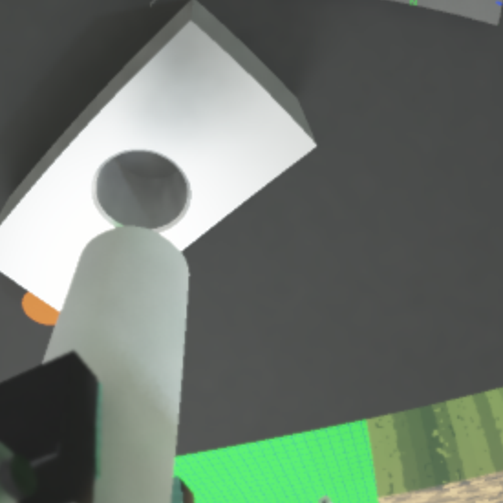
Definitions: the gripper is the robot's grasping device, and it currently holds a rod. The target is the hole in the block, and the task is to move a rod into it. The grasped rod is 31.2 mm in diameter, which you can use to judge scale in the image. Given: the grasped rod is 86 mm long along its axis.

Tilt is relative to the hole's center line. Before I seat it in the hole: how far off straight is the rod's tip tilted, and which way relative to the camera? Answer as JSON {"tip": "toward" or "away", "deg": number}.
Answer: {"tip": "away", "deg": 3}
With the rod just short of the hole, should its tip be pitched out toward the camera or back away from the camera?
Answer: Out toward the camera
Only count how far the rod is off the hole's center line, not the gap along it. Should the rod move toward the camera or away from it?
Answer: away
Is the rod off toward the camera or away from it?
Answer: toward
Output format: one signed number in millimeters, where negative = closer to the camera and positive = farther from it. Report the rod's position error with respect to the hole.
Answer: -2.5
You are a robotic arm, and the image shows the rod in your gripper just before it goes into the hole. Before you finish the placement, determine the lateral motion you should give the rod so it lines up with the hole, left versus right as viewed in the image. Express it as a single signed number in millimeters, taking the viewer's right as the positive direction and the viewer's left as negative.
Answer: -2.4 mm
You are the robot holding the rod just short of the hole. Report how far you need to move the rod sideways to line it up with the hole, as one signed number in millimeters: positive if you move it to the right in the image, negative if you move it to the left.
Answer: -2.4 mm
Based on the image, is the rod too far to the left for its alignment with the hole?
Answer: No
